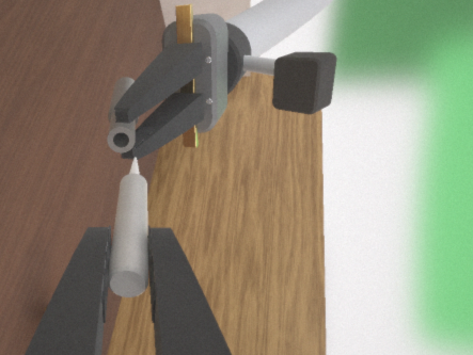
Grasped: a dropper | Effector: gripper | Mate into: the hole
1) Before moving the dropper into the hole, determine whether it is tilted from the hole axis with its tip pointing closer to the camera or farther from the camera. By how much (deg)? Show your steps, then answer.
If it were straight, the dropper would be seen about 25° from end-on
It's seen about 24° from end-on
Its back end leans 25 - 24 = 1° closer to the camera, so its tip points farther from the camera
Answer: 1° farther
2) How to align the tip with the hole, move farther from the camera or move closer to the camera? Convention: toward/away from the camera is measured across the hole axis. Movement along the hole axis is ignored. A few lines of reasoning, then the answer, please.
Tip at [135, 158], hole at [121, 140]
Gap along the axis ≈ 0.2 mm
Pushed straight in, it lands at [135, 158]
Its miss has a component of 17.6 px farther from the camera
Scale that way ≈ 1.63 px/mm
Offset = 17.6 / 1.63 = 10.8 mm
Answer: Closer
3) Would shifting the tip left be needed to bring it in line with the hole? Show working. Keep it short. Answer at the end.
Tip at [135, 158], hole at [121, 140]
Gap along the axis ≈ 0.2 mm
Pushed straight in, it lands at [135, 158]
Its miss has a component of 14.8 px right
Scale that way ≈ 1.78 px/mm
Offset = 14.8 / 1.78 = 8.3 mm
Answer: Yes
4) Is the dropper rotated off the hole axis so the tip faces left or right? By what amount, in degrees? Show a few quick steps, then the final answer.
Tip at [135, 158]
50 mm back along its center line: [132, 205]
If it were straight, that would be at [135, 206]
The difference has a component of 3.2 px left
At about 2.28 px/mm, that's 3.2 / 2.28 = 1.4 mm
Its back end leans asin(1.4 / 50) = 2° that way, so its tip points right
Answer: 2° right
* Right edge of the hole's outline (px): [129, 140]
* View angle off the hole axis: 22°
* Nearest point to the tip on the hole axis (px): [121, 140]
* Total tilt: 2°
